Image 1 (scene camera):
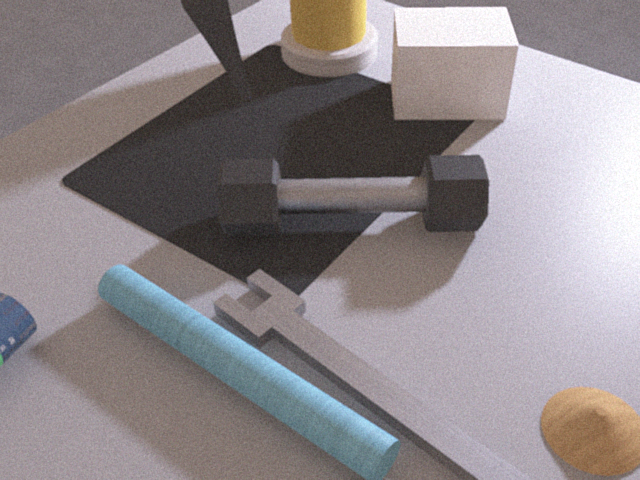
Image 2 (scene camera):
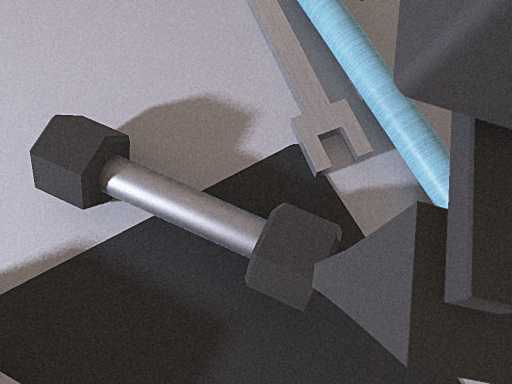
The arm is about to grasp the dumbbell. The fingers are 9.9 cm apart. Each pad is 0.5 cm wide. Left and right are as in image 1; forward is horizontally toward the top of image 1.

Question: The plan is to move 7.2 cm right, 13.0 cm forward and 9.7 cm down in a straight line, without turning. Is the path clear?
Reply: Yes
